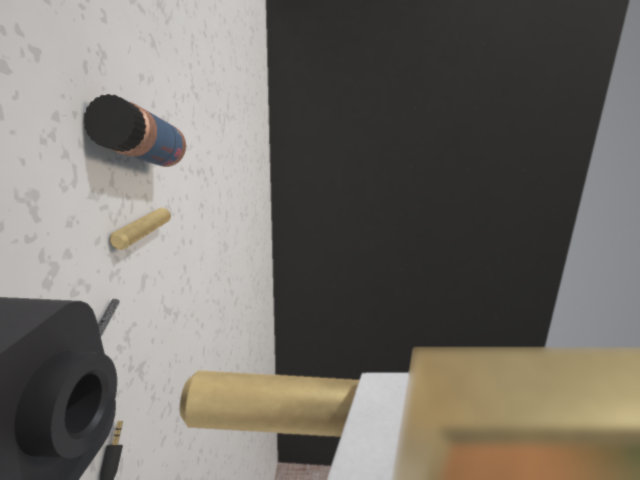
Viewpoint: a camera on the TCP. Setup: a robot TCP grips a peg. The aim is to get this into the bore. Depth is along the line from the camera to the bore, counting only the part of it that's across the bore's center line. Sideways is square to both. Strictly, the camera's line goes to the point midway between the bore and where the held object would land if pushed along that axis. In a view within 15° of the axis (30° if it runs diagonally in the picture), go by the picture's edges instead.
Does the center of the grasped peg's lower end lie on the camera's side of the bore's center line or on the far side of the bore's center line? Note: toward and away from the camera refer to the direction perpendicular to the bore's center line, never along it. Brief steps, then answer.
Tip at [185, 397], bore at [88, 403]
Gap along the axis ≈ 21.4 mm
Pushed straight in, it lands at [95, 392]
Its miss has a component of 3.7 px away from the camera
Scale that way ≈ 2.6 px/mm
Offset = 3.7 / 2.6 = 1.4 mm
Answer: Far side
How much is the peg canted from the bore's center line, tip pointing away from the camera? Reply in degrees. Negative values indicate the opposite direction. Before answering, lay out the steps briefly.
If it were straight, the peg would be seen about 69° from end-on
It's seen about 75° from end-on
Its tail end leans 75 - 69 = 6° away from the camera, so its tip points towards the camera
Answer: -6
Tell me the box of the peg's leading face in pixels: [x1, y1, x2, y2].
[179, 378, 191, 417]
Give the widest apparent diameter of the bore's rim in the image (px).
63
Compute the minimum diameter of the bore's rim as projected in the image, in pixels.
32
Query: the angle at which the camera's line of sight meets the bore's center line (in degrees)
58
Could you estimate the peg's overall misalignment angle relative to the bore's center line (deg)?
5
